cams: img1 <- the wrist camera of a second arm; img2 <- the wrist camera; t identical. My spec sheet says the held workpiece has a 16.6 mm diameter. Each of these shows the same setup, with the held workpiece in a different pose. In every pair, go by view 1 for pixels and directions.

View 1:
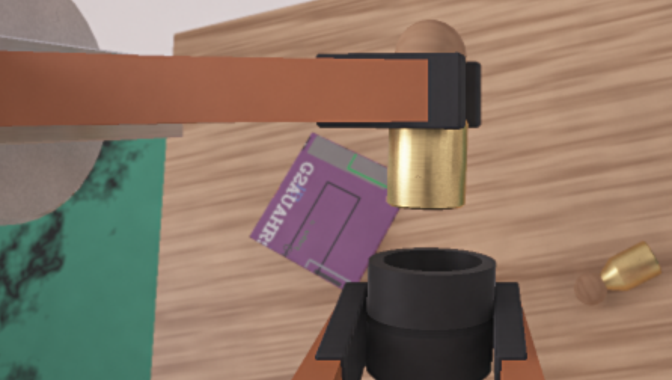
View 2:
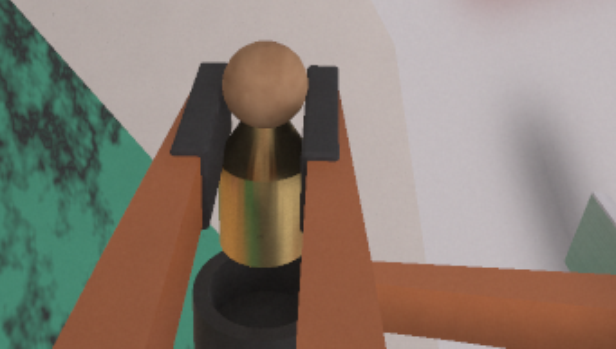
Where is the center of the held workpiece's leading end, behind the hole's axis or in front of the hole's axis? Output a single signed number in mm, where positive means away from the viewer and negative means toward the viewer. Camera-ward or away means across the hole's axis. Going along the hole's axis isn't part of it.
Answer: 0.2
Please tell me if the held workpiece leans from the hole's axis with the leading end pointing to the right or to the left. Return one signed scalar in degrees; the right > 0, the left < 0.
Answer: 0
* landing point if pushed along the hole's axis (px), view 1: [424, 259]

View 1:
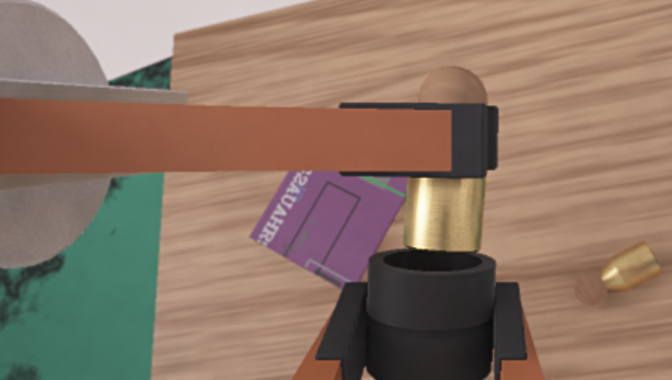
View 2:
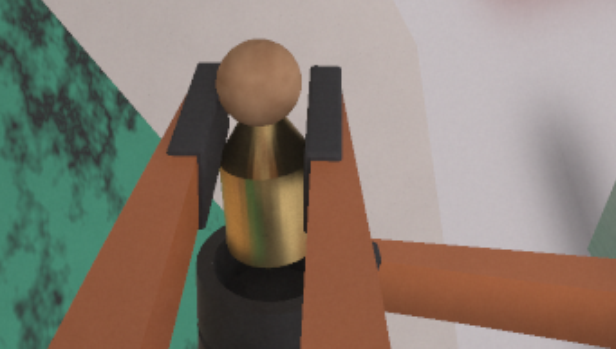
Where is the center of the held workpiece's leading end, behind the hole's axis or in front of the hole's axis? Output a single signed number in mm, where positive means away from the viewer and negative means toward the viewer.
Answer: -0.5
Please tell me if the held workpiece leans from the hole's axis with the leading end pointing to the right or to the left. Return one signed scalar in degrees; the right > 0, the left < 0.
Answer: -2
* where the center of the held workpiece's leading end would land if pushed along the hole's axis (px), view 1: [441, 260]

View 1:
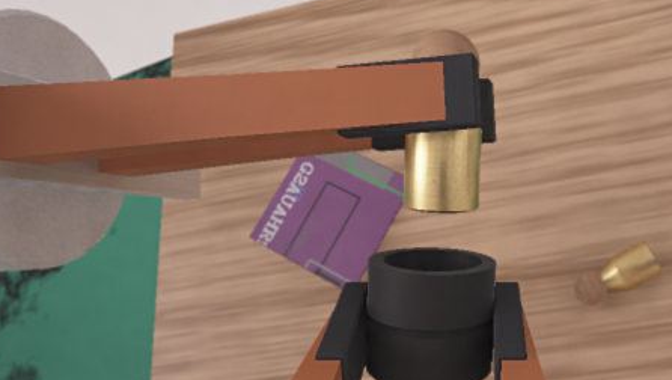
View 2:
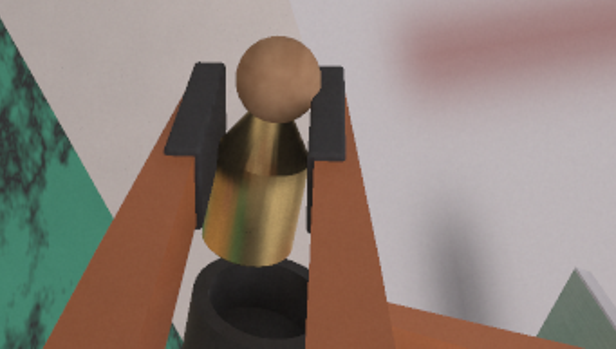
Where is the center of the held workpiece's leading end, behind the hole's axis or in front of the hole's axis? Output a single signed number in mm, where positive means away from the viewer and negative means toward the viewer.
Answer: 5.3
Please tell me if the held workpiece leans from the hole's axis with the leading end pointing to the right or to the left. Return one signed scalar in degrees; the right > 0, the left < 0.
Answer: 0
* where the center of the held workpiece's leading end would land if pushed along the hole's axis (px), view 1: [439, 255]

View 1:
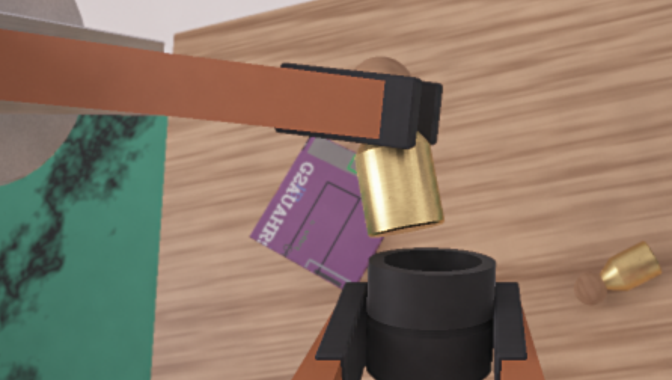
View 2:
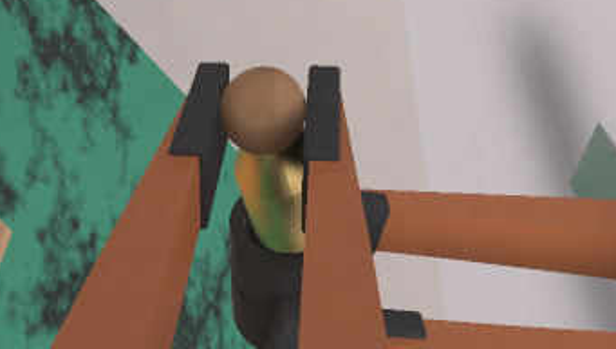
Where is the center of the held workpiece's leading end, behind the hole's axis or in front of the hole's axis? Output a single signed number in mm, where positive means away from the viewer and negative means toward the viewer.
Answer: 1.4
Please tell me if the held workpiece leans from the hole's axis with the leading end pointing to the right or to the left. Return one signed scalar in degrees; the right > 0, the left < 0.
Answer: 12
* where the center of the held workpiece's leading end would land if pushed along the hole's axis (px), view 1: [406, 258]
